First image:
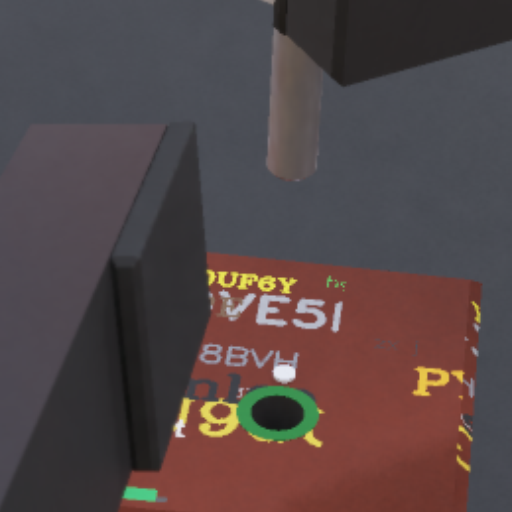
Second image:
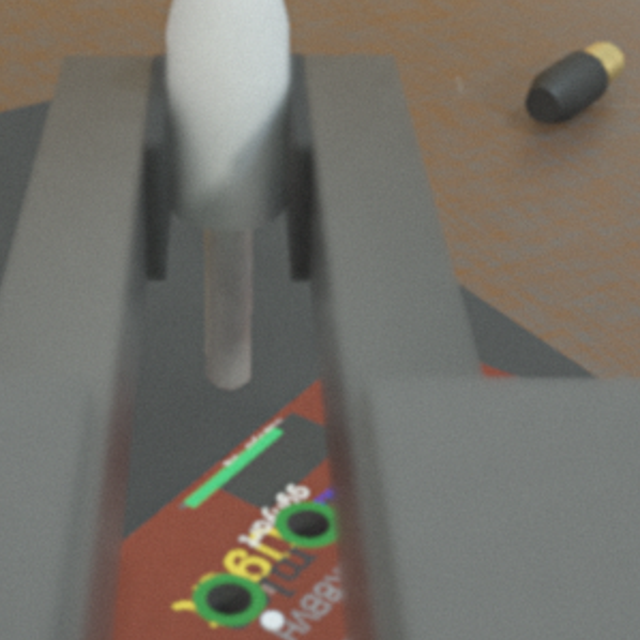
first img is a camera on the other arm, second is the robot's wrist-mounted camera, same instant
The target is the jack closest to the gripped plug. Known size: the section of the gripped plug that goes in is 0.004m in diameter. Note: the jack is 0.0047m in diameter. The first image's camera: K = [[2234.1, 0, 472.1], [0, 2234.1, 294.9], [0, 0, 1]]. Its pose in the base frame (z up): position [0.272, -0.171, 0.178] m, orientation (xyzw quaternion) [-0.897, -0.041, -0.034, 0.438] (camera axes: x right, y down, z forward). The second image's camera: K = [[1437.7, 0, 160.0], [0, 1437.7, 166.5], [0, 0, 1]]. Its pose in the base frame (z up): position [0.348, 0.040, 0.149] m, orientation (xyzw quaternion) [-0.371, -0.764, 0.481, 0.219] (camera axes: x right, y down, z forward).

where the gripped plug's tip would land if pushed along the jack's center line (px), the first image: (277, 413)
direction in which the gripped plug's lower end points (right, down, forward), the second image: [0.02, 0.90, 0.44]
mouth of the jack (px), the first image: (277, 413)
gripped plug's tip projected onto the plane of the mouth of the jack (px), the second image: (228, 599)
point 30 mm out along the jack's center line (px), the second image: (228, 341)
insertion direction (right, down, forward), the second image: [0.02, 0.90, 0.44]
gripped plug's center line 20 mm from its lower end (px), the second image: (228, 182)
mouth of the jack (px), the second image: (229, 599)
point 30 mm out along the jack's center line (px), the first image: (293, 129)
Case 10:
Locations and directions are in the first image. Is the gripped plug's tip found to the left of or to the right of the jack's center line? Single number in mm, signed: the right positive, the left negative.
0.0
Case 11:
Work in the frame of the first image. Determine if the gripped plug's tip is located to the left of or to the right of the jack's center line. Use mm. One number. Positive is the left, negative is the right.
0.0
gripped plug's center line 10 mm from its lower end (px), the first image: (297, 66)
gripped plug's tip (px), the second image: (228, 380)
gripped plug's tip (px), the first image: (291, 171)
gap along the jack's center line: 25.9 mm
